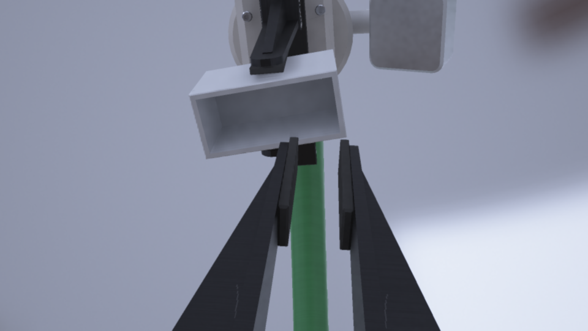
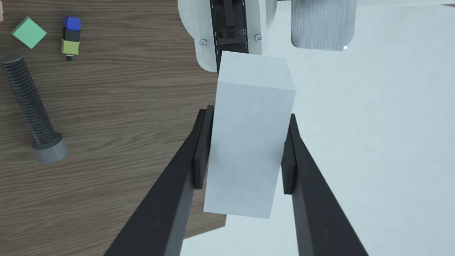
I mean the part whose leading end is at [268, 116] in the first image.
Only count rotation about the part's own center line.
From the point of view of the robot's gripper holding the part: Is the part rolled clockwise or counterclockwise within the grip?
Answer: Clockwise
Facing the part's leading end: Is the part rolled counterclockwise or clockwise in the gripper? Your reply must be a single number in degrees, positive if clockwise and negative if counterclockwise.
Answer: -5
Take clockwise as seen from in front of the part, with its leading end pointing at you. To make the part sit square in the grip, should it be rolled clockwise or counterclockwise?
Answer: Clockwise
